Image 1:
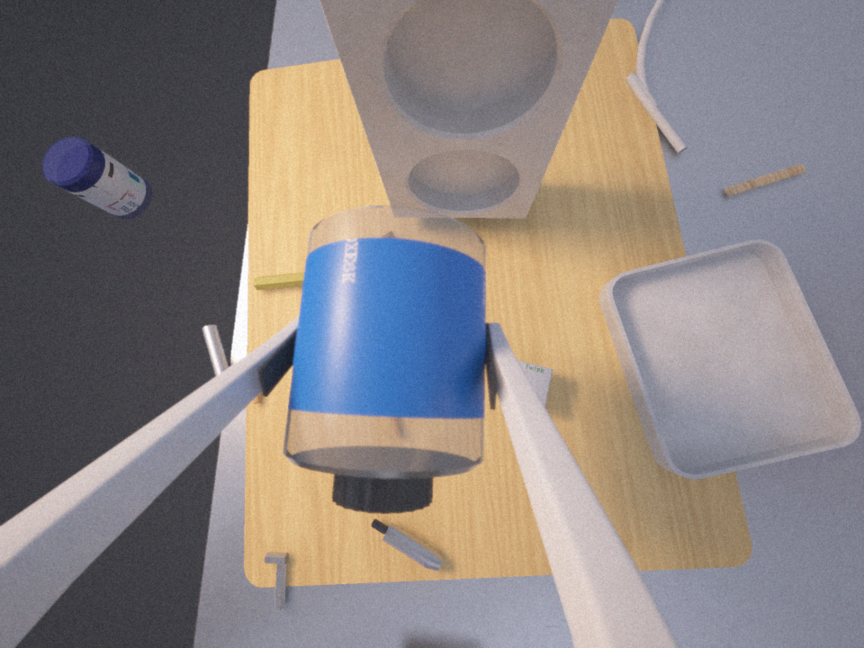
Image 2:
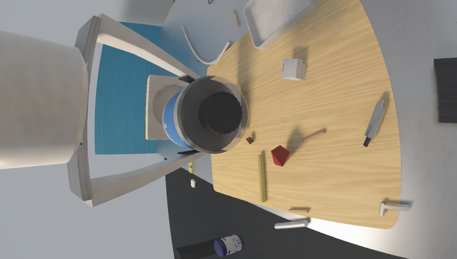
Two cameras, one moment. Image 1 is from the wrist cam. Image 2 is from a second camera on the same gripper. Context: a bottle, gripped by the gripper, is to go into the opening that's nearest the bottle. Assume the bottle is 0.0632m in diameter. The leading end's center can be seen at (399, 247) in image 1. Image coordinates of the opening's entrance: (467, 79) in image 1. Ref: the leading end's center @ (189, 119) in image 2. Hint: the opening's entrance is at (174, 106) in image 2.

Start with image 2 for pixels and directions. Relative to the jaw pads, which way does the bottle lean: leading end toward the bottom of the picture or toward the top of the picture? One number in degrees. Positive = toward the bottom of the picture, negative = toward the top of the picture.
0
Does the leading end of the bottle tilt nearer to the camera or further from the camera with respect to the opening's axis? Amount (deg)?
2° further
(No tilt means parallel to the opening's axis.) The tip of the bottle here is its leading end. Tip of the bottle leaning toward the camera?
No
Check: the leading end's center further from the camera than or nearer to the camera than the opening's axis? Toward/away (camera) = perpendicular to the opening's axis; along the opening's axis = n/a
Nearer
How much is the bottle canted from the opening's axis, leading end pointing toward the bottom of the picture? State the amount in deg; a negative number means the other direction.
1
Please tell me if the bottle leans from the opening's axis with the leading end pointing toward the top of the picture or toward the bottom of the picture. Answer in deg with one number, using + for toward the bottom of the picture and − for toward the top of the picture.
1
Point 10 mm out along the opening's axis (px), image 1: (466, 101)
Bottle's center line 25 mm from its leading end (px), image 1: (394, 314)
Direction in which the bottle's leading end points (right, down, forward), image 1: [0.05, -0.98, 0.21]
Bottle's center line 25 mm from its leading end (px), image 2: (196, 117)
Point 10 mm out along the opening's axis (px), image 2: (176, 105)
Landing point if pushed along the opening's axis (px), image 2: (173, 121)
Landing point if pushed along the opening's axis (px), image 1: (410, 76)
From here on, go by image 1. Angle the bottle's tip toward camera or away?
toward
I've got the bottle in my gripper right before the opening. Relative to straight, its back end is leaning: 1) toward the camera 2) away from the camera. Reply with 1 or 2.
1
